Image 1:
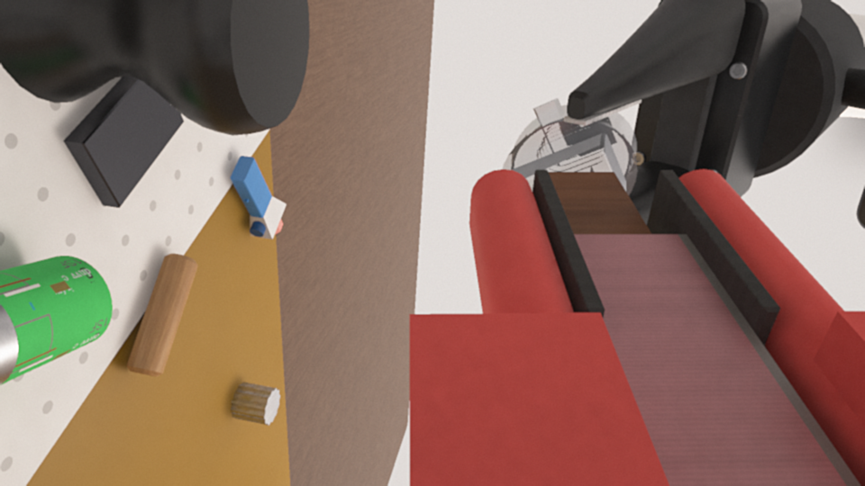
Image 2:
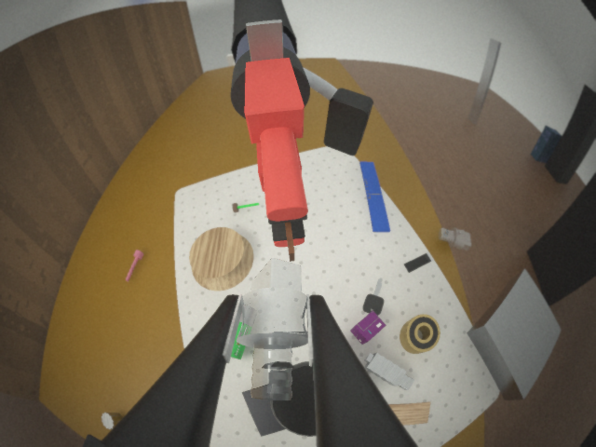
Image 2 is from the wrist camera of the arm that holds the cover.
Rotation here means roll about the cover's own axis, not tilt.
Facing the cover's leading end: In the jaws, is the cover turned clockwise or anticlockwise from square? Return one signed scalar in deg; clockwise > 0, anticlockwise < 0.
-29.7
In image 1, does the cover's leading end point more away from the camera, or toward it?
toward
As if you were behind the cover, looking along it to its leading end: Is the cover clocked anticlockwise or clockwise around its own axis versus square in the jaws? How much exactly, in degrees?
clockwise, 29.7°
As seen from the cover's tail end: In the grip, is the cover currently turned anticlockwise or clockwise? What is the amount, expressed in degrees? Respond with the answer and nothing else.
clockwise, 29.7°
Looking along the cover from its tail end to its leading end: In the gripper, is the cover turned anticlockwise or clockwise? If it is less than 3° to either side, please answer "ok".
clockwise
